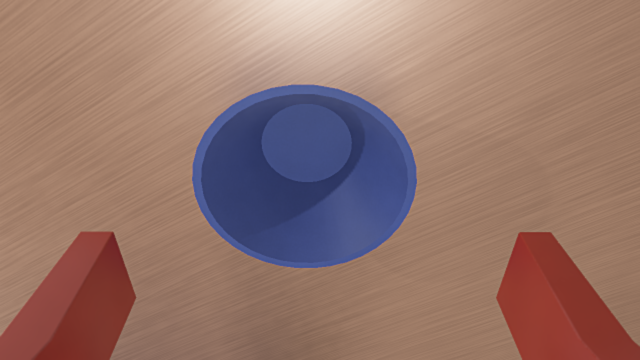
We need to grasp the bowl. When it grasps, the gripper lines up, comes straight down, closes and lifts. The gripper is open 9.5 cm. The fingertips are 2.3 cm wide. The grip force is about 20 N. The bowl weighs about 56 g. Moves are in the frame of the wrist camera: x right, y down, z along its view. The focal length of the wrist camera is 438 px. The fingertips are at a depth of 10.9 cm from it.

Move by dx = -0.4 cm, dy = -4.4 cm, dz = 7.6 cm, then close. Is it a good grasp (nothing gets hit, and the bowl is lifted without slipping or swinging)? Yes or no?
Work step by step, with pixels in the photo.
Open fingertips: [195, 127] and [419, 127]
Their height above the table: 1.7 cm
Way in: clear.
The fingers overlap it by 2.3 cm from their tips.
Width at the pads: 8.7 cm
Once gripped, the pads press on it about 10° from head-on.
Weight: about 56 g
Center of mass: [306, 161], 1.7 cm horizontally from the middle of where it's gripped
The pads can hold that.
Answer: Yes

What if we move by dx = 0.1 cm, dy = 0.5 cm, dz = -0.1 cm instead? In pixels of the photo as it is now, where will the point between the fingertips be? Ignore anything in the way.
[320, 286]

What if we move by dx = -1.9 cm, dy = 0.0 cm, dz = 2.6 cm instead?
[256, 250]
